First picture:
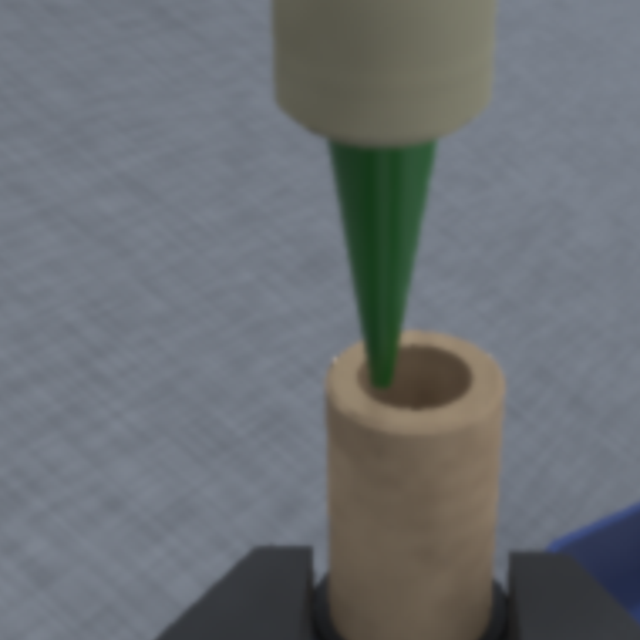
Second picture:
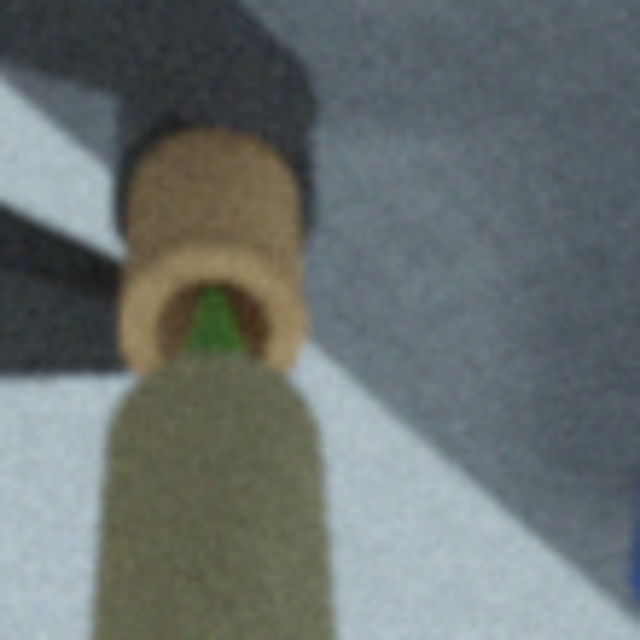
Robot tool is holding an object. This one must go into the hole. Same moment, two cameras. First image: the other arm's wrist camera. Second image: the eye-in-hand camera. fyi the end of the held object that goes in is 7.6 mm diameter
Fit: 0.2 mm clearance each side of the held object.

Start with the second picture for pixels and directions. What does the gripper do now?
Shift the object 0.25 cm further from the camera. Then slide it straight in.
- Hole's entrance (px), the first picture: (414, 376)
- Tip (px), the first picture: (380, 382)
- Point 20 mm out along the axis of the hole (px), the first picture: (420, 109)
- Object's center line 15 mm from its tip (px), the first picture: (382, 187)
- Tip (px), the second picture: (212, 298)
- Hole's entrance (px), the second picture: (213, 332)
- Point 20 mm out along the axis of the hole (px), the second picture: (213, 474)
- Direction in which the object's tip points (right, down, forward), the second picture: [0.05, -0.51, 0.86]
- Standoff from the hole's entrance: 0.01 cm
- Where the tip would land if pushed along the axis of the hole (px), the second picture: (212, 298)
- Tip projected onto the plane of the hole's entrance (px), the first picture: (380, 384)
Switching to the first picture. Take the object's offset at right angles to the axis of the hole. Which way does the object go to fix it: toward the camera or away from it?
Away from the camera, 1.1 mm.
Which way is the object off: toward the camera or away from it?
Toward the camera, 1.1 mm.
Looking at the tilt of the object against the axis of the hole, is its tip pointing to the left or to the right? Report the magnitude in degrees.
0°
